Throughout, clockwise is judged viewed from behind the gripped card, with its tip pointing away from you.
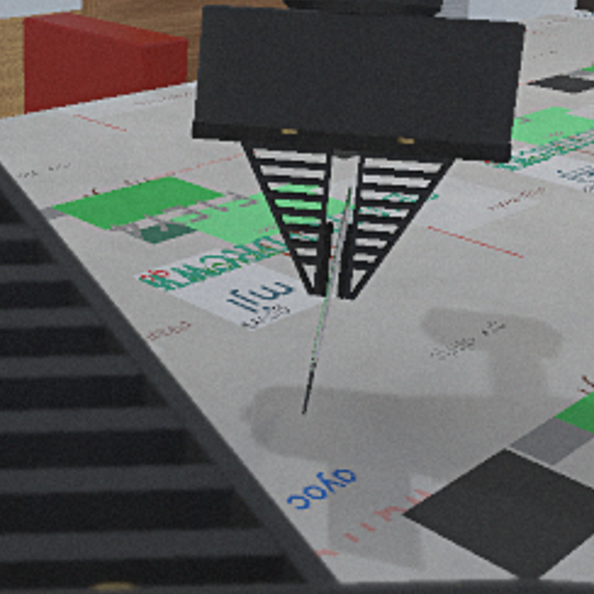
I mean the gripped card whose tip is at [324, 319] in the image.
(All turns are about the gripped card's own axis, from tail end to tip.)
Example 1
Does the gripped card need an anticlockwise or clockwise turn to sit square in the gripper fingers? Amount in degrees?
6.5 degrees clockwise
